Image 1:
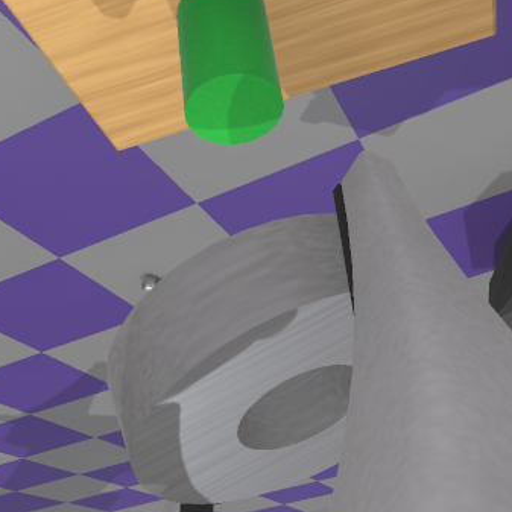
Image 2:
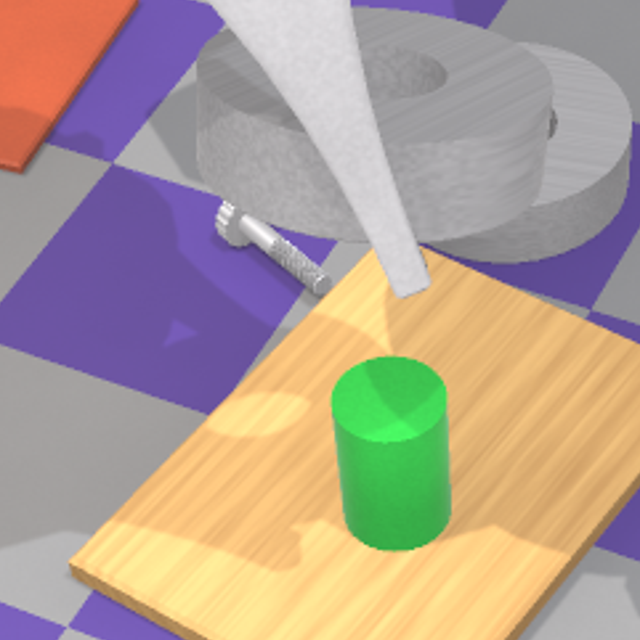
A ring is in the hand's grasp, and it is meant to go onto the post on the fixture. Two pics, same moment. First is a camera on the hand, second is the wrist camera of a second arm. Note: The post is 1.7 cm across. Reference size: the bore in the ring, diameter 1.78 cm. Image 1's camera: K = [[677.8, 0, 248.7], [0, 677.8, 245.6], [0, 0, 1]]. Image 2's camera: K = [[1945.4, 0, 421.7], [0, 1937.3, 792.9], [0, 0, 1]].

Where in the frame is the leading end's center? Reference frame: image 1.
(265, 333)
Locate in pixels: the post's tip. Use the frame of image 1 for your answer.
(234, 111)
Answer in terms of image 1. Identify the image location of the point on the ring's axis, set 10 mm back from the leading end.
(295, 393)
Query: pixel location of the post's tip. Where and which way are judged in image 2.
(389, 398)
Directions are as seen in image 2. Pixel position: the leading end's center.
(370, 168)
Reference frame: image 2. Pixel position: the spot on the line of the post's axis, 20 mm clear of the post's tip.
(381, 296)
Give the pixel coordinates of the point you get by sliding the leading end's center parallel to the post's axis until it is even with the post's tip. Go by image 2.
(388, 397)
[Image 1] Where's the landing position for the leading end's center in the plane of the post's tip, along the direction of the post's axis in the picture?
(234, 110)
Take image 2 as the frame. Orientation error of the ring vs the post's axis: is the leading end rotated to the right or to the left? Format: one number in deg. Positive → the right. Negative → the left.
-7.2
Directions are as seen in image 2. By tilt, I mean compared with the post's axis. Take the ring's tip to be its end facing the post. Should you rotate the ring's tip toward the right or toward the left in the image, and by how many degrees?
Toward the right, 7.2°
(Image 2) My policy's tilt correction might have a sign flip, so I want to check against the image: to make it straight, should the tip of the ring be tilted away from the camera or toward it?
The tip should be tilted away from the camera.
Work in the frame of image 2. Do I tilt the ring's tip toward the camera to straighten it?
No.
